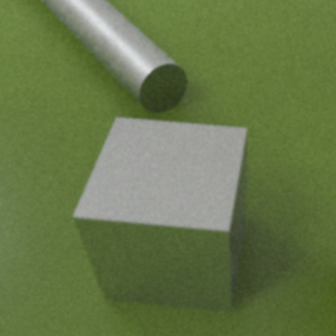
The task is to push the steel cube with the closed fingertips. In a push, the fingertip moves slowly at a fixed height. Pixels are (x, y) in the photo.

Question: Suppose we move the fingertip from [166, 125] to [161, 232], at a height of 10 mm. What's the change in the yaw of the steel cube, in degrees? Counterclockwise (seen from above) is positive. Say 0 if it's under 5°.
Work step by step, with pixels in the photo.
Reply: In the photo, it goes mostly down.
The center of mass is at [174, 215]. Projected to the push's height, it's at [177, 236].
The push's line passes left of the center of mass.
Pushing down, left of the center of mass, turns it counterclockwise.
Answer: 34
